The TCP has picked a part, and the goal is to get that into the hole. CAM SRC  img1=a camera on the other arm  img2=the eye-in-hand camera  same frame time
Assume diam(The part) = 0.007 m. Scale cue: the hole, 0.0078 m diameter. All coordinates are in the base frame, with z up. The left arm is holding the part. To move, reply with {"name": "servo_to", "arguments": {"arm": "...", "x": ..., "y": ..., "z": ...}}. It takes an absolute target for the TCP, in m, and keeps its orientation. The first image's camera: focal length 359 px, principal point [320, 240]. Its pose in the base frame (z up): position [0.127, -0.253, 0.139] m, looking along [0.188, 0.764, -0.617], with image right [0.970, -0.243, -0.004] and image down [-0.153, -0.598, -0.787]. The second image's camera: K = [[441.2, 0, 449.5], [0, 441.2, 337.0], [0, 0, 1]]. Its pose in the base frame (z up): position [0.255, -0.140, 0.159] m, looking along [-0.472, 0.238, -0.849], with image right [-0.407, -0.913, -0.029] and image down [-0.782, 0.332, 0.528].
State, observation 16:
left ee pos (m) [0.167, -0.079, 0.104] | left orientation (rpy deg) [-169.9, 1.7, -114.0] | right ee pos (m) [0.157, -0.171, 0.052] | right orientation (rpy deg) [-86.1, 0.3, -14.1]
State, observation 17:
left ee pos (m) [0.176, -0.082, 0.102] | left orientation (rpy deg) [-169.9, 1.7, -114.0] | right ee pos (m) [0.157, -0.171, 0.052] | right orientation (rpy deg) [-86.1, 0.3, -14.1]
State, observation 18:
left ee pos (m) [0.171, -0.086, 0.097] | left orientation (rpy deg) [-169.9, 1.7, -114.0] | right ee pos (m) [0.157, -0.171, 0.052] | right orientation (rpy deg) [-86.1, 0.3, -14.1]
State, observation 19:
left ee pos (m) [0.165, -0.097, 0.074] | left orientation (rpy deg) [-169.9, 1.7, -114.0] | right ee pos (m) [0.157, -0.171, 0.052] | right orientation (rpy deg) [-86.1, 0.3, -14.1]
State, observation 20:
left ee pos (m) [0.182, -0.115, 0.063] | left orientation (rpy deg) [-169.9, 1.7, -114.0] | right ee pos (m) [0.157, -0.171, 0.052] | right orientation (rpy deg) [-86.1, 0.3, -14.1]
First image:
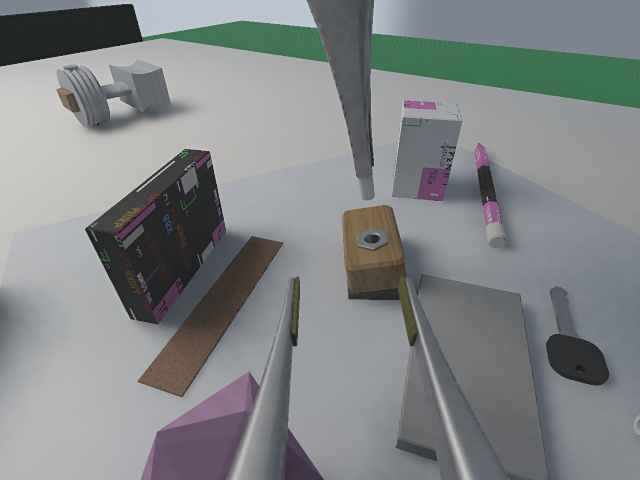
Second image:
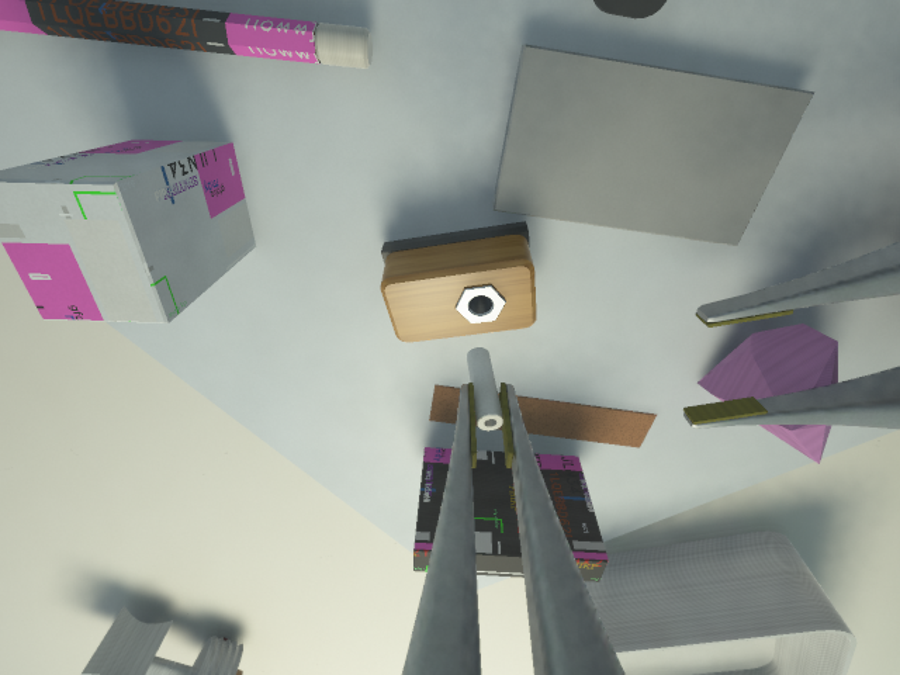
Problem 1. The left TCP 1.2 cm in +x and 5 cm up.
{"name": "servo_to", "arguments": {"arm": "left", "x": 0.194, "y": -0.115, "z": 0.113}}
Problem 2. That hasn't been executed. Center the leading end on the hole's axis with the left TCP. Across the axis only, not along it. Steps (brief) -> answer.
Now at [0.182, -0.115, 0.063]
Move by [-0.001, -0.002, 0.000]
x: 0.182 - 0.001 = 0.181
y: -0.115 - 0.002 = -0.117
z: 0.063 + 0.000 = 0.063
Answer: {"name": "servo_to", "arguments": {"arm": "left", "x": 0.181, "y": -0.117, "z": 0.063}}
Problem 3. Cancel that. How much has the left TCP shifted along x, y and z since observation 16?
[0.015, -0.036, -0.041]
